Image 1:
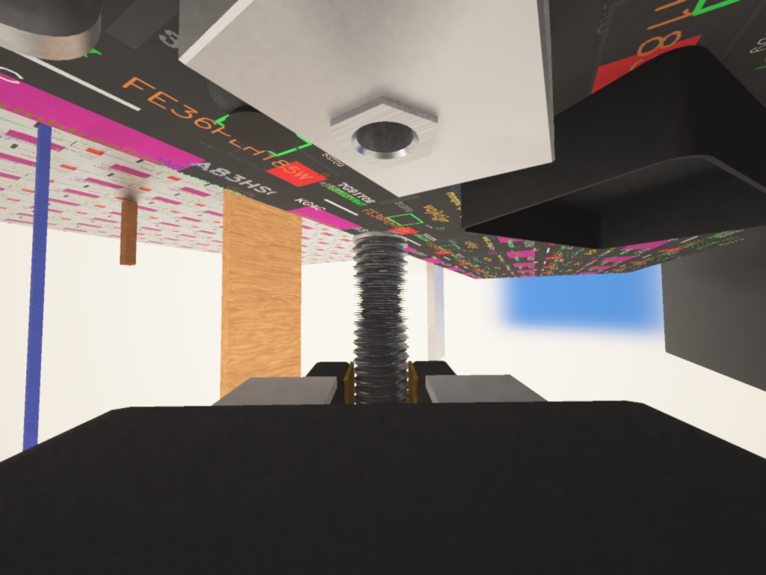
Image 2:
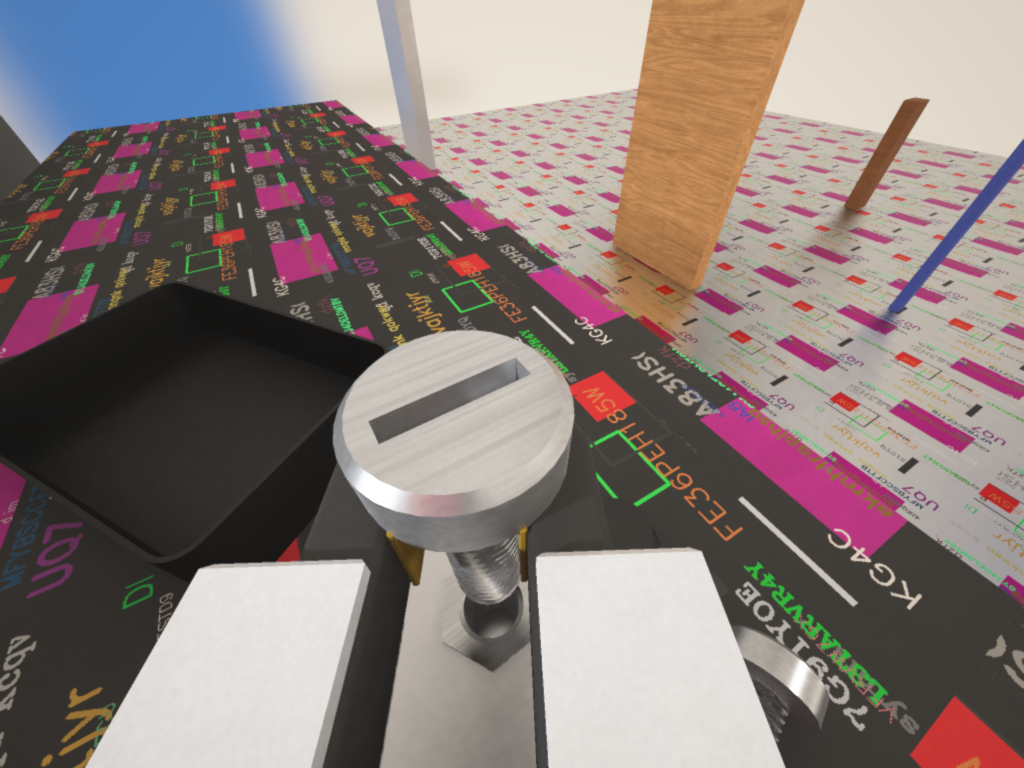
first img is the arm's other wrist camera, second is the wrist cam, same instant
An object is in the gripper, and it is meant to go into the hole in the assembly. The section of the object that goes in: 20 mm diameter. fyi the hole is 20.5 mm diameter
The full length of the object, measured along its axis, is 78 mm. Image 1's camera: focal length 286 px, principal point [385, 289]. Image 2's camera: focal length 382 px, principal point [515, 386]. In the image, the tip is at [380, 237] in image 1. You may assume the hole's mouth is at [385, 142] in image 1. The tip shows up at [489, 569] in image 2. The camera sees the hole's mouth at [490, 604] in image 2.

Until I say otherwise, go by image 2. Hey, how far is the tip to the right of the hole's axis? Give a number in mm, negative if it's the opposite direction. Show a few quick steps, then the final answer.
Tip at [489, 569], hole at [490, 604]
Gap along the axis ≈ 33.7 mm
Pushed straight in, it lands at [496, 602]
Its miss has a component of 5.7 px to the right
Scale that way ≈ 2.79 px/mm
Offset = 5.7 / 2.79 = 2.0 mm
Answer: 2.0
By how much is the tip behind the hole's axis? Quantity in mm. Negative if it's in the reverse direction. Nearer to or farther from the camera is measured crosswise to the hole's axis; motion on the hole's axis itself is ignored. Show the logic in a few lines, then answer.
Image 2: tip at [489, 569], hole at [490, 604]
Image 1: tip at [380, 237], hole at [385, 142]
Let g be the gap along the axis, d the offset away from image 2's camera, and s the offset to the right in image 2
s ≈ 2.0 mm
In image 2 it looks 8.9 mm out along the axis: 0.26 g + 0.96 d - 0.02 s = 8.9
In image 1 it looks 29.6 mm out along the axis: 0.87 g + 0.48 d + 0.12 s = 29.6
Solving: g = 33.6 mm, d = 0.2 mm
Answer: 0.2
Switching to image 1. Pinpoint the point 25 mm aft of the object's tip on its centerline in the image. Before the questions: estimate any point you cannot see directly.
[380, 308]
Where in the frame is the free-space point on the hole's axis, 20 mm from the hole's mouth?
[385, 198]
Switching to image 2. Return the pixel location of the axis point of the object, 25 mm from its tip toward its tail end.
[482, 535]
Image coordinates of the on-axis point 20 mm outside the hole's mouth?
[486, 586]
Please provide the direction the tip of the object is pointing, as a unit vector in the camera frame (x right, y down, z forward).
[0.02, 0.70, 0.72]
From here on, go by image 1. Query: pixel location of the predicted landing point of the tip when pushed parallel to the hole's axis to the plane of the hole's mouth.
[379, 143]
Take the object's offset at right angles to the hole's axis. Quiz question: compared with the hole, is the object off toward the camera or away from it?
Away from it
